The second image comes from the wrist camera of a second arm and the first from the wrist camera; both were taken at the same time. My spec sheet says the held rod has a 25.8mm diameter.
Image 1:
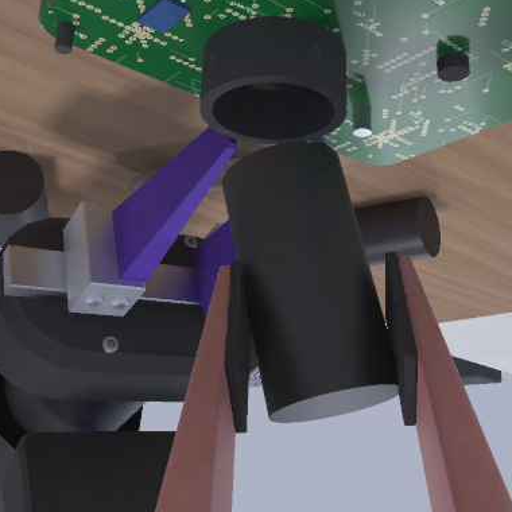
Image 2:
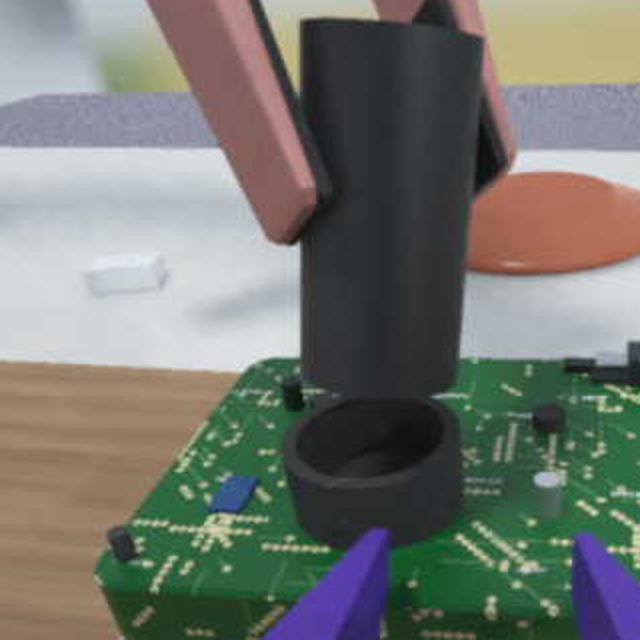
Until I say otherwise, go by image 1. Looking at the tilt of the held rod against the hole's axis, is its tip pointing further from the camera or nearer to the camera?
further
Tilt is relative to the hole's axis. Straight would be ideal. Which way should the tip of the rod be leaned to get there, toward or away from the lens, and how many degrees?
Toward the lens, 5°
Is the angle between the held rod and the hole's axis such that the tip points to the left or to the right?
left
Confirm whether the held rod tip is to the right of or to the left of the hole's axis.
right
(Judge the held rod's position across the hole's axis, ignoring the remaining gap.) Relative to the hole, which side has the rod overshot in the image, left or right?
Right
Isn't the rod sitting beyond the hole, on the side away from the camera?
Yes
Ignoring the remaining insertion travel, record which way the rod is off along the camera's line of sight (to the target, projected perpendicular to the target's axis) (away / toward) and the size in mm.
Away, 3.3 mm
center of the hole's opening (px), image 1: (273, 113)
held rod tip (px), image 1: (281, 173)
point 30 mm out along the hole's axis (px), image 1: (269, 245)
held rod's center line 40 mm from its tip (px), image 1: (324, 353)
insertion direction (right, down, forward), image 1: [0.03, -0.94, 0.35]
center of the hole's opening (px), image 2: (370, 434)
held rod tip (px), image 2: (379, 373)
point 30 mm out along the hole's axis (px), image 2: (344, 271)
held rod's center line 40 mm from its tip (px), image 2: (390, 108)
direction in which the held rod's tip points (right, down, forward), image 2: [-0.08, 0.91, 0.40]
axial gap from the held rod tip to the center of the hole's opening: 0.0128 m
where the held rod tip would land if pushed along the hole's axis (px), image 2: (389, 438)
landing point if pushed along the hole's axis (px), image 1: (282, 120)
